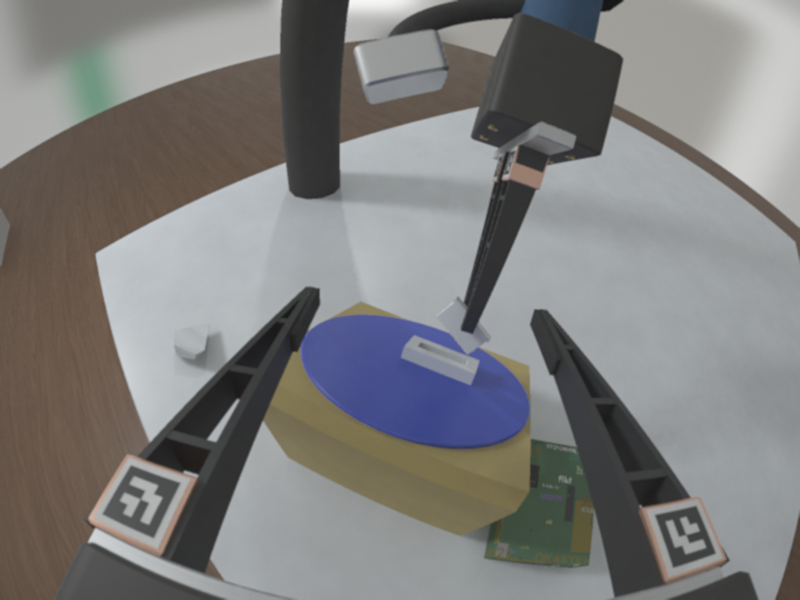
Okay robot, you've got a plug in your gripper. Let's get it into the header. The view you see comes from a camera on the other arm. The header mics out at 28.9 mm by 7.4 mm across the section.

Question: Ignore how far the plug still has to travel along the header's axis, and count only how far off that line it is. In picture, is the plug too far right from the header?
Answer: Yes

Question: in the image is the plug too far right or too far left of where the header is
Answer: too far right

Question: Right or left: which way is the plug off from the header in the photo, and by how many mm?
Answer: Right, 1 mm

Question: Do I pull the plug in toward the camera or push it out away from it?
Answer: Pull it in toward the camera, 9 mm.

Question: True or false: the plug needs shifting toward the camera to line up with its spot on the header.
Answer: True

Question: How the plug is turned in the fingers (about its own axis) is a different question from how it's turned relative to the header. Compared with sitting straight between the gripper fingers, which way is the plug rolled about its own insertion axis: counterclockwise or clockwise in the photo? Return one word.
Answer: clockwise

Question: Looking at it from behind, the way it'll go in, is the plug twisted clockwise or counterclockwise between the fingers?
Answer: clockwise

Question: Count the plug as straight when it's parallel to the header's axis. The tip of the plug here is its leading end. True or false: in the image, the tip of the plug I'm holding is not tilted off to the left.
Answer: False

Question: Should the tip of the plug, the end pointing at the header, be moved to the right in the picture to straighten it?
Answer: Yes

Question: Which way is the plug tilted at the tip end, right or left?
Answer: Left

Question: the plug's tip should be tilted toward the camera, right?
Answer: yes
